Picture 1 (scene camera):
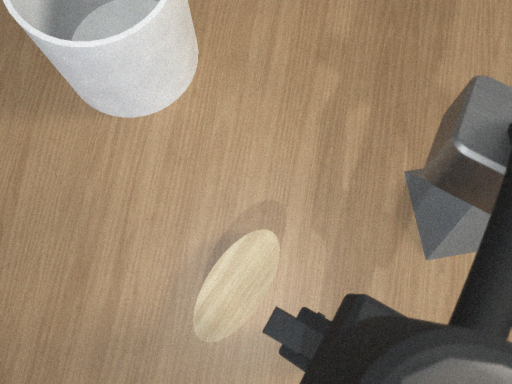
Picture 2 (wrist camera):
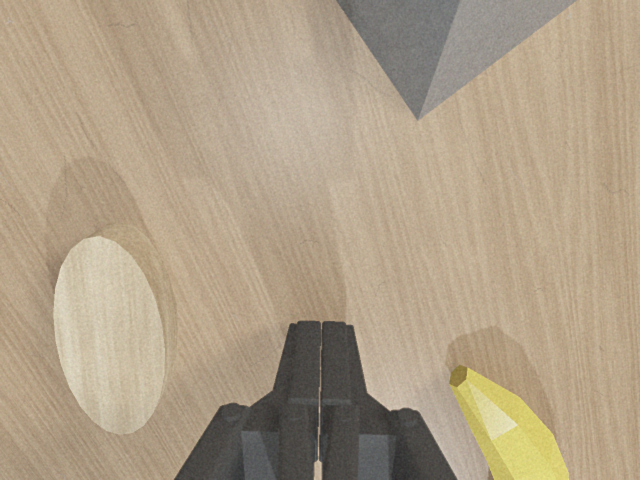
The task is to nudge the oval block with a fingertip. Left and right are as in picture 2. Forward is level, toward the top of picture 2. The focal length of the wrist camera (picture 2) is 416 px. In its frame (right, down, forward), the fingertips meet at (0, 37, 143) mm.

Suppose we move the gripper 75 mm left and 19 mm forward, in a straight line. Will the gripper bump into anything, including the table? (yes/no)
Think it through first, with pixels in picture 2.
Path of the gripper's tip: (320, 348) to (92, 298)
Height above the table: 6 mm to 6 mm
After 40 mm, a finger hits the oval block at (161, 323).
Answer: yes
